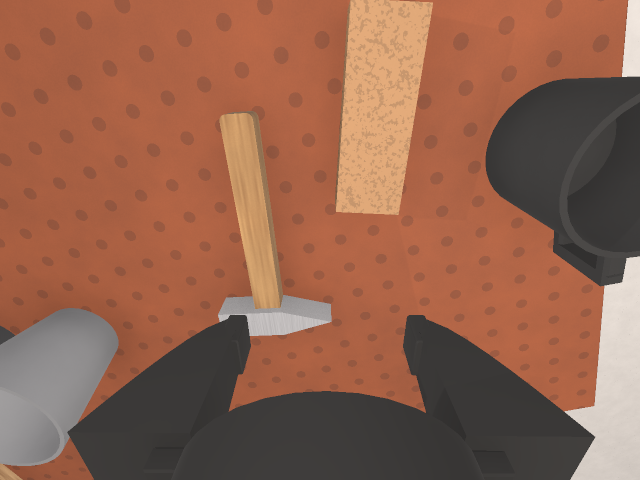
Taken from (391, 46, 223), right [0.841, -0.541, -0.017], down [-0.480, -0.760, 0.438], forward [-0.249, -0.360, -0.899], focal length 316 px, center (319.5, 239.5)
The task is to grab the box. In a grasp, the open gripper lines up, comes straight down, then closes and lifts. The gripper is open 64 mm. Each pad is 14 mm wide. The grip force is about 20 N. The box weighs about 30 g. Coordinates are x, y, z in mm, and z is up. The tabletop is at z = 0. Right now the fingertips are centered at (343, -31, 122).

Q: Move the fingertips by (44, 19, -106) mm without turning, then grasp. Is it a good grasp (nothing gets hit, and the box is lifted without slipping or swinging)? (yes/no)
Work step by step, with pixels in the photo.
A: Open fingertips: (318, 172) and (415, 171)
Their height above the table: 16 mm
Way in: clear.
The fingers overlap it by 9 mm from their tips.
Width at the pads: 42 mm
Once gripped, the pads press on it head-on.
Weight: about 30 g
Center of mass: (374, 119), 32 mm horizontally from the middle of where it's gripped
The pads can hold that.
Answer: yes
